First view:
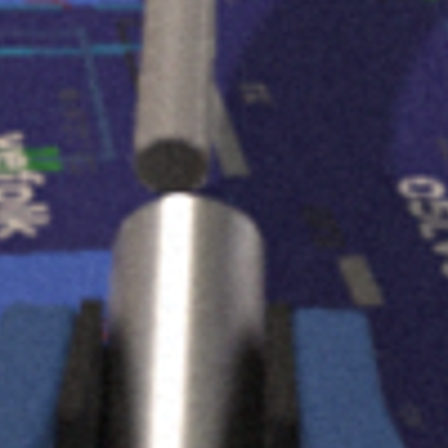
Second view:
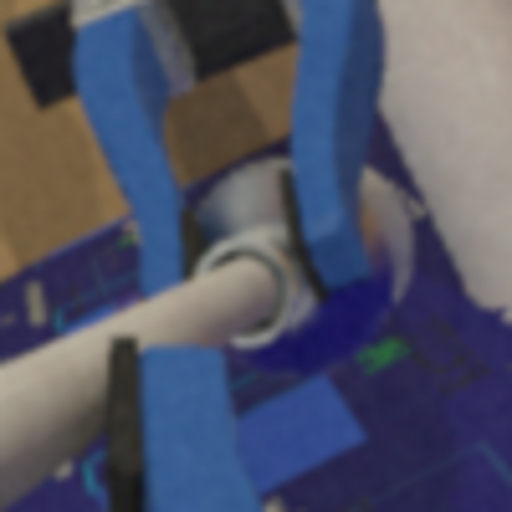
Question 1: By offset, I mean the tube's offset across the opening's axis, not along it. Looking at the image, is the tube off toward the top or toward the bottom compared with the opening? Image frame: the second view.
It's off toward the top of the image.

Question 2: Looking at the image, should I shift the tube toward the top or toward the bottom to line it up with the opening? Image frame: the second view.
Shift it toward the bottom of the image.

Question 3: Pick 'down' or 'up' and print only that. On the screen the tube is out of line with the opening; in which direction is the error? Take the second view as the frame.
up

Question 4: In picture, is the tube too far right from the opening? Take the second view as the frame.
Yes

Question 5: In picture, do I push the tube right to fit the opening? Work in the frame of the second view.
No

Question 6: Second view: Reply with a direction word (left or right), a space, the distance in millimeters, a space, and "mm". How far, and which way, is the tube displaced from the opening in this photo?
right 1.7 mm
